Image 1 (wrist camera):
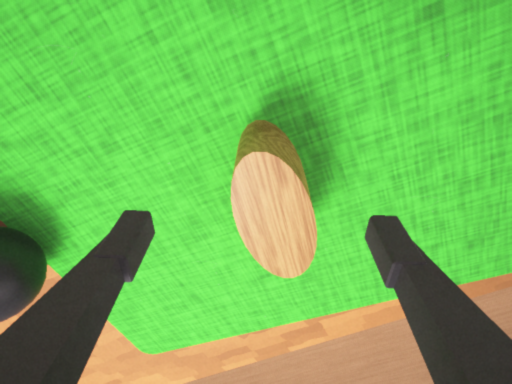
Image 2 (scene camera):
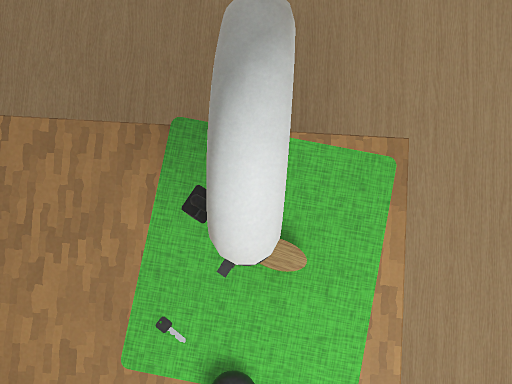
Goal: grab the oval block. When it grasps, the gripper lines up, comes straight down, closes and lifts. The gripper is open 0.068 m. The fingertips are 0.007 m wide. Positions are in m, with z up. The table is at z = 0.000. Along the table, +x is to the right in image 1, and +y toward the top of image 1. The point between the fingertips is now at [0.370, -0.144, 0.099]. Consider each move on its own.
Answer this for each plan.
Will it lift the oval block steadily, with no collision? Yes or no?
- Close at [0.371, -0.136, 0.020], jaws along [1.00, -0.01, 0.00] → No
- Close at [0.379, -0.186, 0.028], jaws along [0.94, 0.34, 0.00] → Yes
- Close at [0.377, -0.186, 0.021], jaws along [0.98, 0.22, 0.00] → Yes
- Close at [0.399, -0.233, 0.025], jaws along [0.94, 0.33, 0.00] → No
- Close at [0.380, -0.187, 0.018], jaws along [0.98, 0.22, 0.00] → Yes
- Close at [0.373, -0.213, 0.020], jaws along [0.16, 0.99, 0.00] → No
